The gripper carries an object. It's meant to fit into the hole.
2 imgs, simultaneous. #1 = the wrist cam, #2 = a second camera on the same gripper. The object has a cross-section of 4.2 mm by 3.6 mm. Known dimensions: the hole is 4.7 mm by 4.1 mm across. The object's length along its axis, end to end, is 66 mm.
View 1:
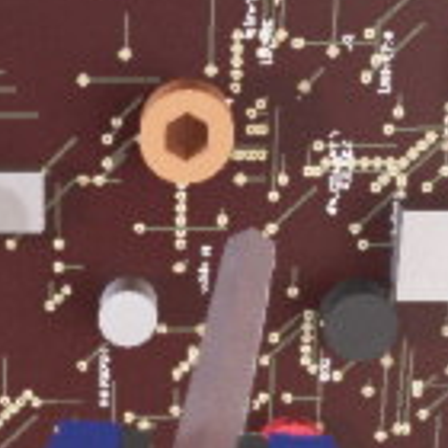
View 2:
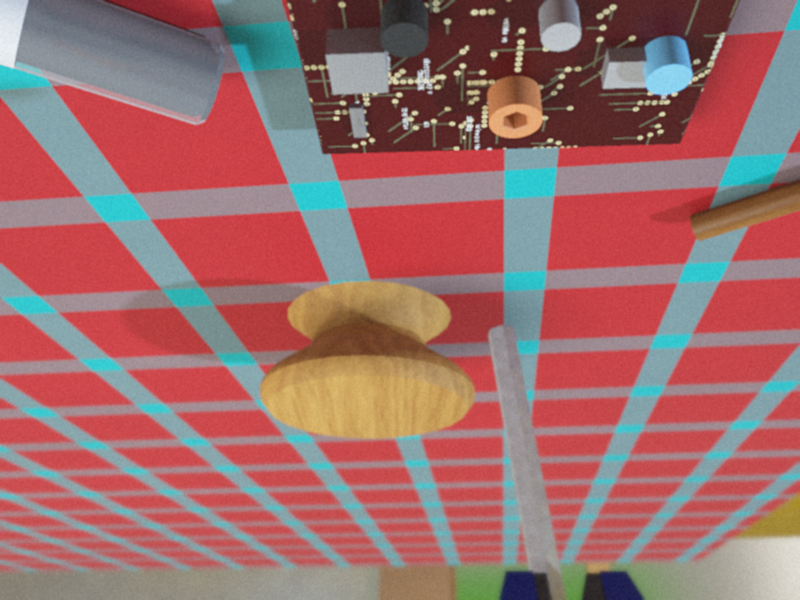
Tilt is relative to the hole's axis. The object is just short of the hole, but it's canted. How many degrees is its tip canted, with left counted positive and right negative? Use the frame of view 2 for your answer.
+6°
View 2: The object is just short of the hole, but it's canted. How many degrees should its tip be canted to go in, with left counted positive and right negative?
-6°
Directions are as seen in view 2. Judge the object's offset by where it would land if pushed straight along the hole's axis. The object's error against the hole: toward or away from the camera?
Toward
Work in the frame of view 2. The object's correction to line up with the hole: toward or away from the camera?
Away
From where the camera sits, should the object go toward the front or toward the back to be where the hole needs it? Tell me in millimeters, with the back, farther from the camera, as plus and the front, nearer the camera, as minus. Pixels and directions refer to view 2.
+0.7 mm
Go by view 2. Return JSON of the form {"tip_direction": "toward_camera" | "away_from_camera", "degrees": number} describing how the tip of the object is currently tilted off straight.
{"tip_direction": "away_from_camera", "degrees": 2}
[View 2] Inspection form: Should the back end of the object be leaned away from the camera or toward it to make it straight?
The back end should be leaned 2° away from the camera.
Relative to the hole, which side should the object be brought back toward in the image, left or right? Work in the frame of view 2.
Right
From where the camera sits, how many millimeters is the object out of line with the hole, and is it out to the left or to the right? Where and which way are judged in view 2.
4.4 mm, to the left
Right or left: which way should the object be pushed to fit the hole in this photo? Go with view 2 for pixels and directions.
It should be pushed to the right.
